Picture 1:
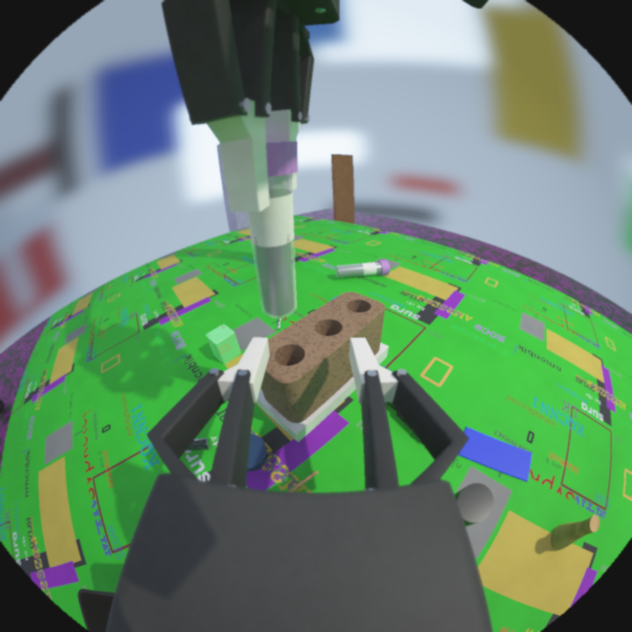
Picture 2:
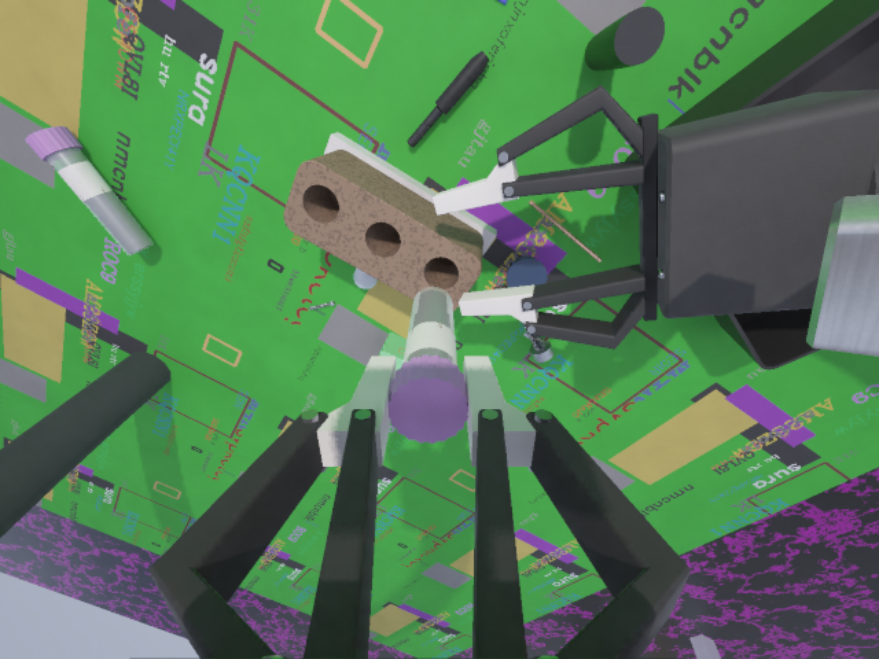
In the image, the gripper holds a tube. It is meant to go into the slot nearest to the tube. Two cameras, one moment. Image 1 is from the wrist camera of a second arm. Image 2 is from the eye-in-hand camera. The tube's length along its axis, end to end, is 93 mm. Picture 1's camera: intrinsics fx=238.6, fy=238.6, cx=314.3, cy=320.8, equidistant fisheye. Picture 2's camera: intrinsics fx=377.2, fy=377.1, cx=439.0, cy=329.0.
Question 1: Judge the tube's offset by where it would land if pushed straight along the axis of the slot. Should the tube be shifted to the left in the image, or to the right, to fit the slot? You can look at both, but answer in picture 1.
It should be shifted to the right.
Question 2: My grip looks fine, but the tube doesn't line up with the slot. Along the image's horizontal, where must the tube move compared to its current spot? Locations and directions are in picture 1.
To the right of it.
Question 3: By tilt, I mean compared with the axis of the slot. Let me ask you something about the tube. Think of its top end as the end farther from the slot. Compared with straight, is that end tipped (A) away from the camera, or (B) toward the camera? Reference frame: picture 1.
B
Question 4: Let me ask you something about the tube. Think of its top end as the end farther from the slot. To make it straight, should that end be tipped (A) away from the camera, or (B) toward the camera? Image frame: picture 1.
A
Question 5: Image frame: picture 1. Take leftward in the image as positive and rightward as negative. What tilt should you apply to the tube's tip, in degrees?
-3°
